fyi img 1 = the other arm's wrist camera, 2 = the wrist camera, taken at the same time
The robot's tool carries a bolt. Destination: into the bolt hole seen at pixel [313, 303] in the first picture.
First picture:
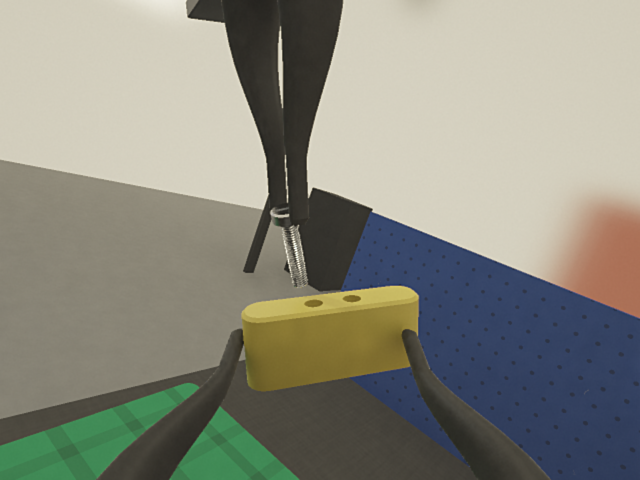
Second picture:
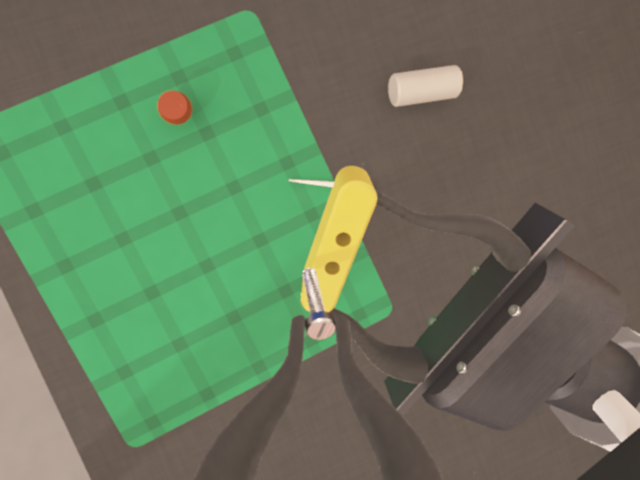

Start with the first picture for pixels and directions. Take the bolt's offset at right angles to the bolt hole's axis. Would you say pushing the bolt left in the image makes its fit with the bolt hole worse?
Yes
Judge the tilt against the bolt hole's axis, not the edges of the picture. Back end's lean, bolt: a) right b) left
b
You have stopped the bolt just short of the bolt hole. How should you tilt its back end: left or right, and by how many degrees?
Right, 6°
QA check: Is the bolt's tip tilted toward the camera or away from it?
The tip is tilted 15° away from the camera.
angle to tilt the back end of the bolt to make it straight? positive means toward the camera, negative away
-15°
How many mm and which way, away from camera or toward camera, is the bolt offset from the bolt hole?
7.7 mm away from the camera.
